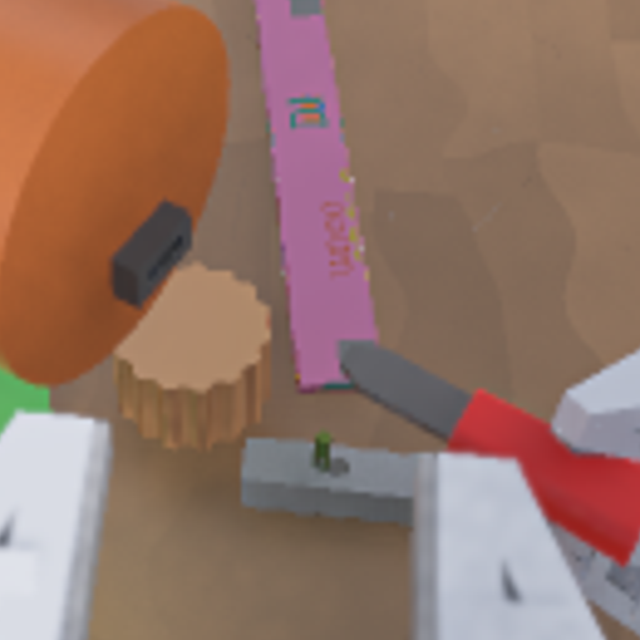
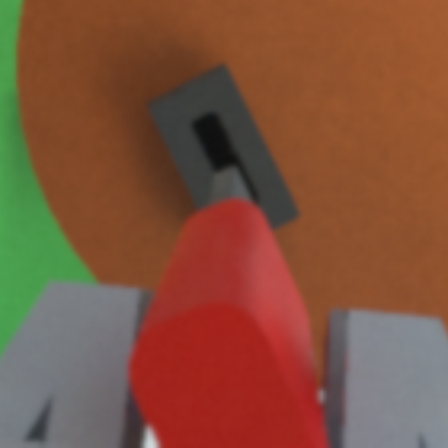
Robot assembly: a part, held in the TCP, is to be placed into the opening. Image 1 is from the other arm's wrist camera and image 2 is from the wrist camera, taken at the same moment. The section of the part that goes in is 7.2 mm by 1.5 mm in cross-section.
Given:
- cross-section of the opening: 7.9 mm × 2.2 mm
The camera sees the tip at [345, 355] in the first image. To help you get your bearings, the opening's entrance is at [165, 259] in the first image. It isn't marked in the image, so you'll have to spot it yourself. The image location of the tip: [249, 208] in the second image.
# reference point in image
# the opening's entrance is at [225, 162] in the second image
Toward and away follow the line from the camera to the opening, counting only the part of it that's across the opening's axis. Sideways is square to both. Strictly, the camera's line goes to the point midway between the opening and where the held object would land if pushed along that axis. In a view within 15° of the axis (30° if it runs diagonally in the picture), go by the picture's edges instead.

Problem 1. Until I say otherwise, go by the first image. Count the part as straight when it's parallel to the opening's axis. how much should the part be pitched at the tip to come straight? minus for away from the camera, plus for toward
-7°

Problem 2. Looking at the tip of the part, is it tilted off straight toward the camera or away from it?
Toward

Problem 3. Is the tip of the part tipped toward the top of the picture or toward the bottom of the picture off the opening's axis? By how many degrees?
4° up

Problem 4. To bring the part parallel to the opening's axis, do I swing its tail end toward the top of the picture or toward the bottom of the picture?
Up

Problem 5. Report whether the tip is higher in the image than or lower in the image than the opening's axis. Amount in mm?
1.0 mm lower

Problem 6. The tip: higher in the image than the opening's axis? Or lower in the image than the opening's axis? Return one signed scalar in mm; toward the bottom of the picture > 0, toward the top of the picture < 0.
1.0

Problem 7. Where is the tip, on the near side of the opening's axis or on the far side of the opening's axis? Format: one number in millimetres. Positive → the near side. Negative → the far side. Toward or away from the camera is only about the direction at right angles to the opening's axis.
0.6

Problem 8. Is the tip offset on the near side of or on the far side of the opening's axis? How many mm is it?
0.6 mm to the near side

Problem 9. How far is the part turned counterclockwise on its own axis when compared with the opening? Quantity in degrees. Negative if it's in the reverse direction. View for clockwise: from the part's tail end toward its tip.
-2

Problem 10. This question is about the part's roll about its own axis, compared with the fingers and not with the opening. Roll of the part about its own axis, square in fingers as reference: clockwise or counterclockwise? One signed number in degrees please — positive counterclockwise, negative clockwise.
29
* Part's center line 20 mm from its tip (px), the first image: [491, 437]
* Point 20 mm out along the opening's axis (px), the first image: [295, 322]
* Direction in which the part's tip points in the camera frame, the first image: [-0.85, -0.39, 0.36]
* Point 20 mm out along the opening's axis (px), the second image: [248, 204]
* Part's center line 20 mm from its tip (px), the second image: [241, 301]
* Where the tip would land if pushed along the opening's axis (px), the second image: [216, 149]
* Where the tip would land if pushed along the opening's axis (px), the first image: [160, 266]

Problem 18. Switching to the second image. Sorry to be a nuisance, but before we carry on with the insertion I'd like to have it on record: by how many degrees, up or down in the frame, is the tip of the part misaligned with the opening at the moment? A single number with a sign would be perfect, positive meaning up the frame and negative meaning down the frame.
+5°

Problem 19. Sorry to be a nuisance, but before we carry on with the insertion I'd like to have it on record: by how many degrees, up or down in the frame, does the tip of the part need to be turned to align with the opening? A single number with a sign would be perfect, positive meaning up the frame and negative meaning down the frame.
-5°
